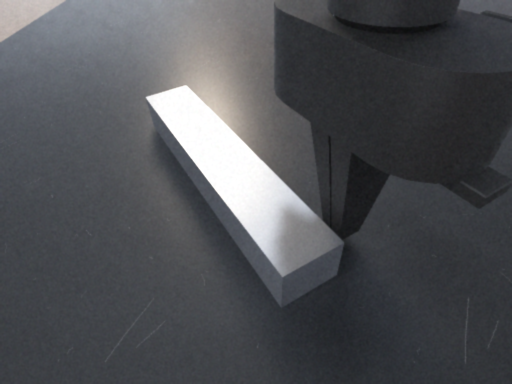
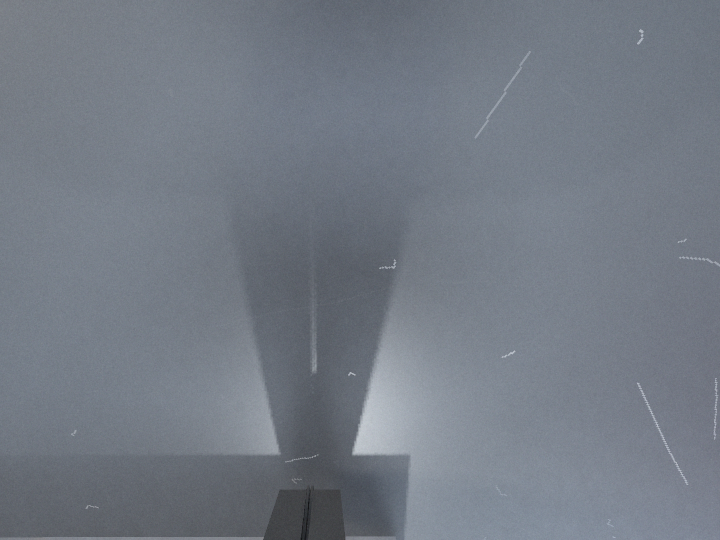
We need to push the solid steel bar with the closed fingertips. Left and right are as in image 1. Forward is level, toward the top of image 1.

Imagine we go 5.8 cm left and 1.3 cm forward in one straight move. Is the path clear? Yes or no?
No
